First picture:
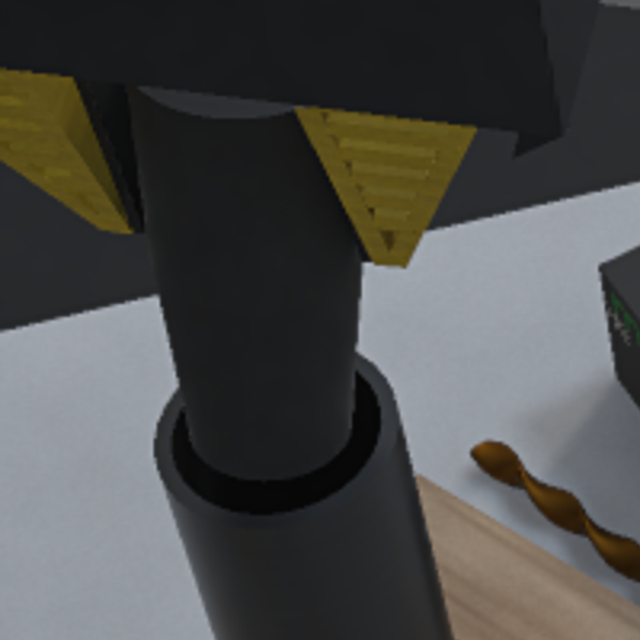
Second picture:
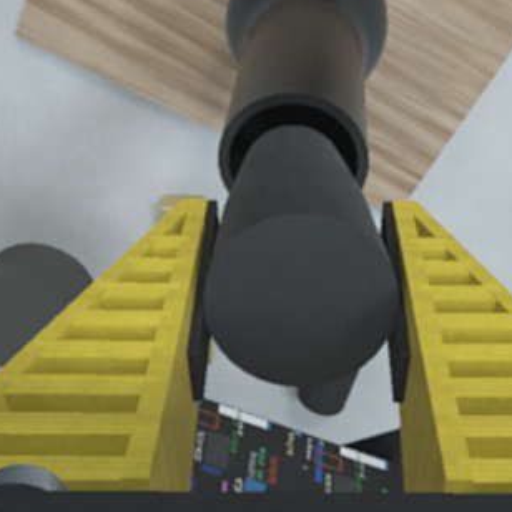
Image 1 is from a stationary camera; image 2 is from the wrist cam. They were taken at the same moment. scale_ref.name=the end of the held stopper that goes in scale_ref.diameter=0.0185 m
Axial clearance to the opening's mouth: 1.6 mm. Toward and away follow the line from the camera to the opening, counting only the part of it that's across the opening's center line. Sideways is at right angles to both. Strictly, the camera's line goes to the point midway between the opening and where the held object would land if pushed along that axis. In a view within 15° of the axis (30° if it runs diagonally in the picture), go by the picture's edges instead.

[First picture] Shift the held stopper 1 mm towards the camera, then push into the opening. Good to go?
No. That move goes the wrong way. Swing the held stopper's tail end 9° left and 8° towards the camera, pivoting on its leading end. Shift the held stopper 1 mm away from the camera. Then push it straight in.
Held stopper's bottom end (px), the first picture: [271, 426]
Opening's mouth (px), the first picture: [276, 430]
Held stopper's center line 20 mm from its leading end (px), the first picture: [258, 258]
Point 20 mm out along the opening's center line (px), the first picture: [236, 292]
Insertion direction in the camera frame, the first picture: [0.00, 0.65, 0.76]
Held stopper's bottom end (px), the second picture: [292, 174]
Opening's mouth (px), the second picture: [293, 163]
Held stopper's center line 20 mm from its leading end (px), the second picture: [296, 223]
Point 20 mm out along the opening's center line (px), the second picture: [286, 237]
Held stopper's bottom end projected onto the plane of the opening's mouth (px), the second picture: [293, 168]
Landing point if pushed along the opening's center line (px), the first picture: [274, 437]
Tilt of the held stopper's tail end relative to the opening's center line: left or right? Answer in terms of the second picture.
Right
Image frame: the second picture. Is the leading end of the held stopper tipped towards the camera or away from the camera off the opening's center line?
Away
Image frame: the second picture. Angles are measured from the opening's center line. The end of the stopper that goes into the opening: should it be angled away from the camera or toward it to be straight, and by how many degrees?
Toward the camera, 11°
